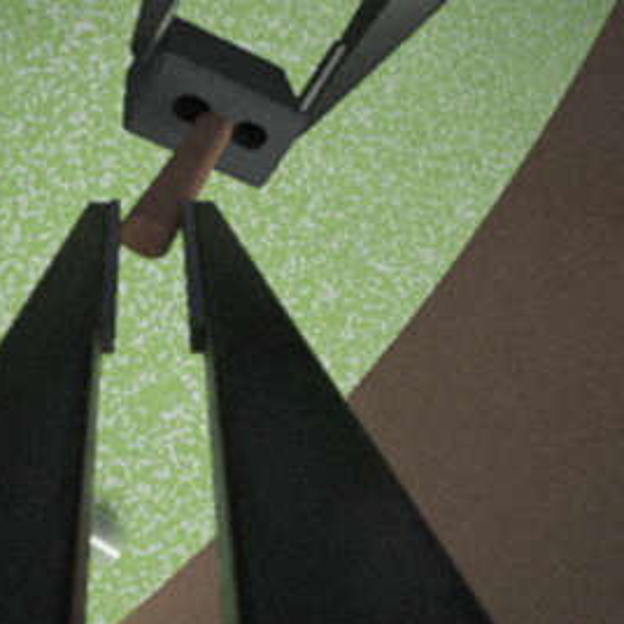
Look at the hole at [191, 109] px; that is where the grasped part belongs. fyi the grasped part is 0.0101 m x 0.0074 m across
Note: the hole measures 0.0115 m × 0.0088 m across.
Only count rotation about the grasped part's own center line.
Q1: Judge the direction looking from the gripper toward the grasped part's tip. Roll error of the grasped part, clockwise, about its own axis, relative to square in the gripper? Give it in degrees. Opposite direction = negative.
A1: 23
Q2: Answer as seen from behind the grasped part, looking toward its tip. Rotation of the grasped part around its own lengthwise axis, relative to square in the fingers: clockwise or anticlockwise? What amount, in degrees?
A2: clockwise, 23°
